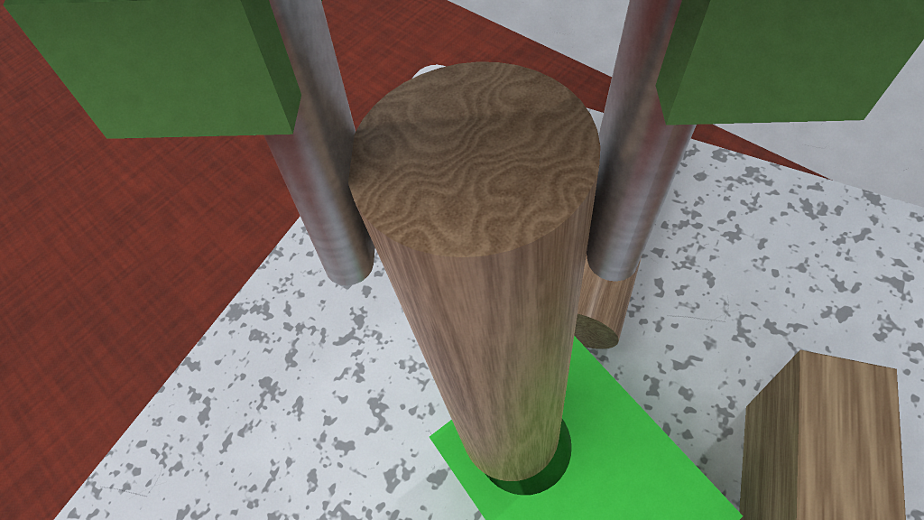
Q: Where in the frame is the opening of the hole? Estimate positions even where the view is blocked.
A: [523, 444]

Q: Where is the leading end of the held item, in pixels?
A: [510, 430]

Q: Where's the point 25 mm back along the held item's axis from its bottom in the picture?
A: [506, 407]

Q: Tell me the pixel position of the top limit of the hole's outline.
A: [520, 397]

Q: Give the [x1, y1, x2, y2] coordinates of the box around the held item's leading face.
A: [462, 383, 559, 481]

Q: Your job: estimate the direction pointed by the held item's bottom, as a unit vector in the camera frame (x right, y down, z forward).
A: [0.11, 0.51, 0.85]

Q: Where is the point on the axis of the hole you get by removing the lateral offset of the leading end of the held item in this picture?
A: [521, 438]

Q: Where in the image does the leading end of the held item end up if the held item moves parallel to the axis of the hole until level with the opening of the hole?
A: [511, 436]

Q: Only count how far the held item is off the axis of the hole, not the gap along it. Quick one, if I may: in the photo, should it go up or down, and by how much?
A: Down, 3 mm

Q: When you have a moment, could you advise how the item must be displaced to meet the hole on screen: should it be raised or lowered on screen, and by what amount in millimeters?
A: Lowered, 3 mm

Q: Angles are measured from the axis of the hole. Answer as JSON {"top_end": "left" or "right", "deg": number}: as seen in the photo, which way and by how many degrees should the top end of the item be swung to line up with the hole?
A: {"top_end": "left", "deg": 2}

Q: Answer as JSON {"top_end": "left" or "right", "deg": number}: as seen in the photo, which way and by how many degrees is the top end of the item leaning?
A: {"top_end": "right", "deg": 2}

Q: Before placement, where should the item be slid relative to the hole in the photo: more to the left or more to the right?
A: It should be slid more to the right.

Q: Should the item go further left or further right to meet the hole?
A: right

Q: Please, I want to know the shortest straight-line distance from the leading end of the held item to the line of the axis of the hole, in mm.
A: 4 mm
